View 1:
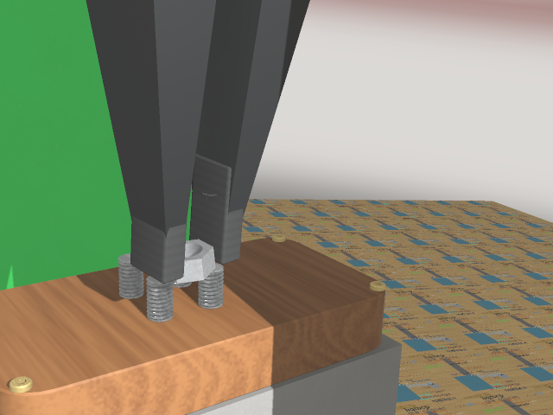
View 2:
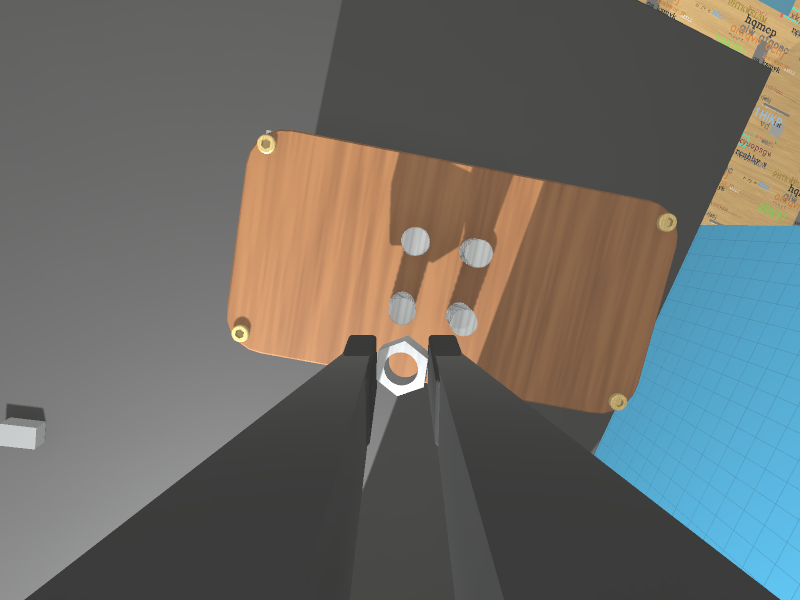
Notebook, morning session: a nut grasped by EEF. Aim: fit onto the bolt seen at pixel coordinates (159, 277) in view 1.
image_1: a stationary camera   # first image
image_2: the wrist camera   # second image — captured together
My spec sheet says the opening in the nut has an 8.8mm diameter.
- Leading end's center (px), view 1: (189, 272)
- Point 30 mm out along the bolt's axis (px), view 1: (159, 179)
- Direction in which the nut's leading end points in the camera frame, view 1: [0.07, 0.92, 0.39]
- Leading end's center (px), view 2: (404, 361)
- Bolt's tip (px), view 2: (402, 311)
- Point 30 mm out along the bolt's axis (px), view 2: (402, 336)
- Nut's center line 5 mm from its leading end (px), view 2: (402, 366)
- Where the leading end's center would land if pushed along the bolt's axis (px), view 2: (404, 356)
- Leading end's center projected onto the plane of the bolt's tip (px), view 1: (189, 290)

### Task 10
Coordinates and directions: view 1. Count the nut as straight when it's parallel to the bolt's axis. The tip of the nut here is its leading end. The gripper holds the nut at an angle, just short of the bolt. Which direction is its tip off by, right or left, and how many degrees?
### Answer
Right, 7 degrees

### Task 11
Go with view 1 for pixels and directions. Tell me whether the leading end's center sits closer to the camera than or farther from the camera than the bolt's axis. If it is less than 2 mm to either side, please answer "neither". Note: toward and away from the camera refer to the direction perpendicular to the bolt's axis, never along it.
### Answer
Closer

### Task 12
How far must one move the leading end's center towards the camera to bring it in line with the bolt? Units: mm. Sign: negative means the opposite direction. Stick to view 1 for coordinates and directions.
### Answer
-9.5

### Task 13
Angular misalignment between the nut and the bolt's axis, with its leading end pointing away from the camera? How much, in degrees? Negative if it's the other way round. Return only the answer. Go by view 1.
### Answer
5

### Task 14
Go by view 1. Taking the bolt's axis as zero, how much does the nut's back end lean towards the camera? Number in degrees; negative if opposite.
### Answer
5
